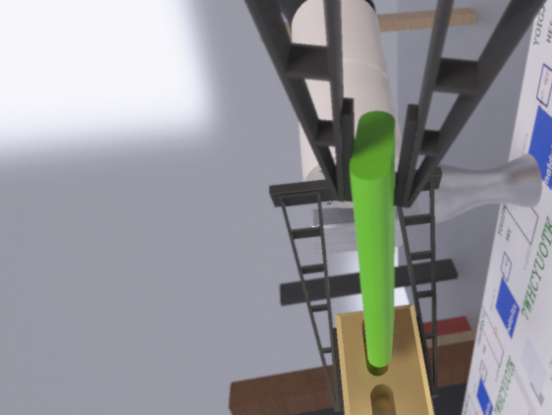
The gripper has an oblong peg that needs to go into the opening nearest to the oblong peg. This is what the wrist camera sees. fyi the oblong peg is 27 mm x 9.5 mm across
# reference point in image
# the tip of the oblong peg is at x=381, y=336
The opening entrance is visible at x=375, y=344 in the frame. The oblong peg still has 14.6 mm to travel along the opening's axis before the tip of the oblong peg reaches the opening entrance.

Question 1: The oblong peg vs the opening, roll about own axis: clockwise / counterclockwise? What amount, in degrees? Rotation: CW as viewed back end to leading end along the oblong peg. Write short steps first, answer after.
Across its leading end, its midline runs from x=369, y=335 to x=392, y=336
Matched to the opening, that would run from x=370, y=337 to x=392, y=334
So it's rolled about 13° clockwise
=> 13° clockwise
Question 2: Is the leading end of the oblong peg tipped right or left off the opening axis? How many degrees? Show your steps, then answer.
Leading end at x=381, y=336
50 mm back along its center line: x=378, y=264
If it were straight, that would be at x=383, y=293
The difference has a component of 4.8 px left
At about 3.1 px/mm, that's 4.8 / 3.1 = 1.5 mm
Its back end leans asin(1.5 / 50) = 2° that way, so its leading end points right
=> 2° right
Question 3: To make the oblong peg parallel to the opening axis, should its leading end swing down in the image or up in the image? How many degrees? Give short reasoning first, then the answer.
Leading end at x=381, y=336
50 mm back along its center line: x=378, y=264
If it were straight, that would be at x=383, y=293
The difference has a component of 31.1 px up in the image
At about 2.89 px/mm, that's 31.1 / 2.89 = 10.8 mm
Its back end leans asin(10.8 / 50) = 12° that way, so its leading end points down in the image
=> 12° up
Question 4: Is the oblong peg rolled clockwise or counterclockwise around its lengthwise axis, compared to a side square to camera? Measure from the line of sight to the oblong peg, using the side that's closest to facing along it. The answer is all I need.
clockwise
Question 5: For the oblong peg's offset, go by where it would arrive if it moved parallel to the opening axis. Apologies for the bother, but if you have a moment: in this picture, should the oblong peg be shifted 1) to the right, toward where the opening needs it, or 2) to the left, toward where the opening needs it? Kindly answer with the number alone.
2
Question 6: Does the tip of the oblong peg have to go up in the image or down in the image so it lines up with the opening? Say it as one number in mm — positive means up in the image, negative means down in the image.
0.1
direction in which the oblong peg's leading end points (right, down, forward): [0.02, 0.65, 0.76]
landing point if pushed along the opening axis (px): x=381, y=344
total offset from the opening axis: 2.7 mm
